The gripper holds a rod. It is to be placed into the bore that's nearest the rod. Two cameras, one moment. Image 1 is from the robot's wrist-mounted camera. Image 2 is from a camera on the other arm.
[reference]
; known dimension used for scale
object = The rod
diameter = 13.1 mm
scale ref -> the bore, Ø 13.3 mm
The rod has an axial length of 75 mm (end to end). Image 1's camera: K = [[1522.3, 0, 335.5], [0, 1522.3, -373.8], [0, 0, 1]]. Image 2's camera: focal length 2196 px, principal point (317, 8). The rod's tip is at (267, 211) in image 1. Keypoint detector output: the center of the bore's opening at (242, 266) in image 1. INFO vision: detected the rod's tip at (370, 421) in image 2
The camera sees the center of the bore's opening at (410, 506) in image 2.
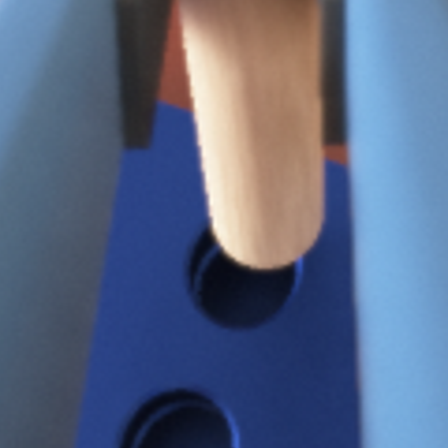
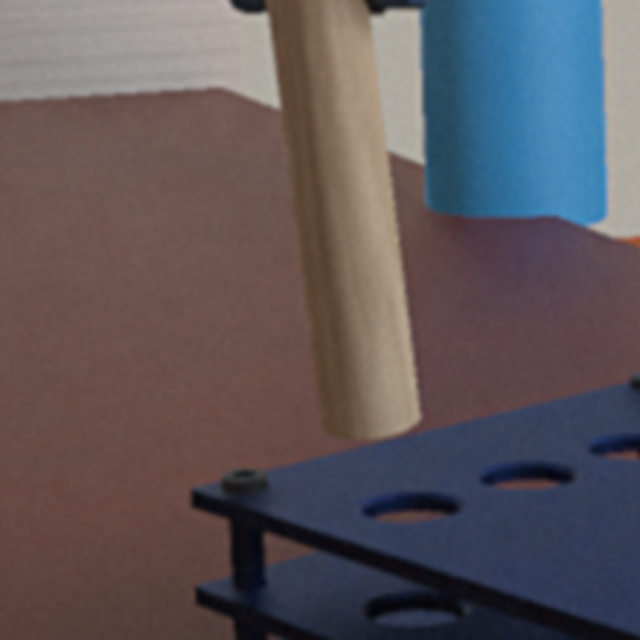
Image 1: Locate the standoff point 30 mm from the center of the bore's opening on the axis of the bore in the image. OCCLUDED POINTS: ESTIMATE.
(225, 202)
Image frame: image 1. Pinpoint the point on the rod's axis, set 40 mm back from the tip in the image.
(253, 49)
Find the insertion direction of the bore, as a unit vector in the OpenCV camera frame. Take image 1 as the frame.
[0.01, 0.57, 0.82]
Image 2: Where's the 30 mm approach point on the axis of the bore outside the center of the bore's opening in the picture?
(401, 283)
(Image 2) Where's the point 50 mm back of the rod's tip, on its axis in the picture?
(324, 54)
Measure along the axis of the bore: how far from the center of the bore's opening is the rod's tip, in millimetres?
11.9 mm
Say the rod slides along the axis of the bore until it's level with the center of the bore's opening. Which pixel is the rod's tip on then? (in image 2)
(374, 509)
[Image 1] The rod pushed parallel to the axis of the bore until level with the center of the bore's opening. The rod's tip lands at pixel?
(272, 236)
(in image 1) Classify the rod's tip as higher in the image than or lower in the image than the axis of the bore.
Higher
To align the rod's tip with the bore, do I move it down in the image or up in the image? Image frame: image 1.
Down
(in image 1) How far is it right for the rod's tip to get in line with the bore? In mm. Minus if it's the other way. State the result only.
-3.6
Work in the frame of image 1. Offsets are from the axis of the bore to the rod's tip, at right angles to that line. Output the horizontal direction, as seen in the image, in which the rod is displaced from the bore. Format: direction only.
right
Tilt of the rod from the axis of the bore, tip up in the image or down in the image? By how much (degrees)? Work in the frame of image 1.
Down, 8°
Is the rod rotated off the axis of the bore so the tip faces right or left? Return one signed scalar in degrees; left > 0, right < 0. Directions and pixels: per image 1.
1
